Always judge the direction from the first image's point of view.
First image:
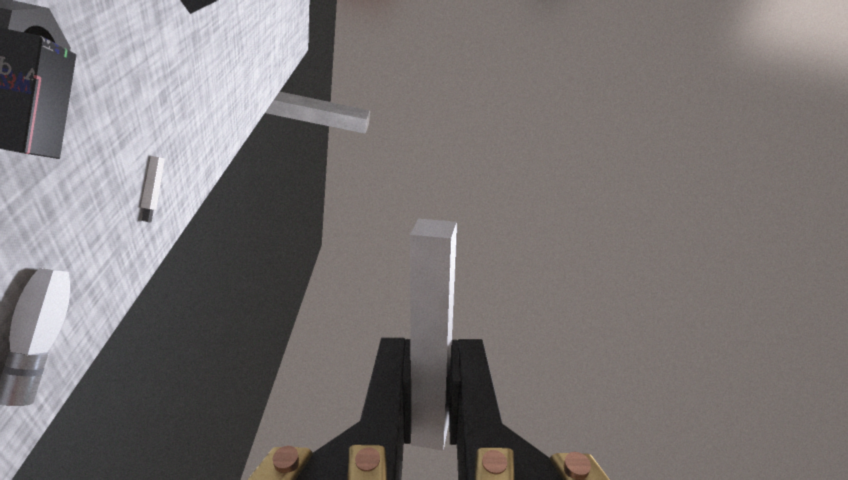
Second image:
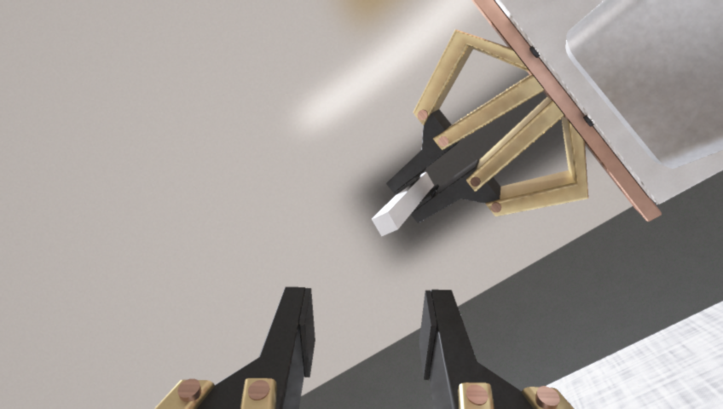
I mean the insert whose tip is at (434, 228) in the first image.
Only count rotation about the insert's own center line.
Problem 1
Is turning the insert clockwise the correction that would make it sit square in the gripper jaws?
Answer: No
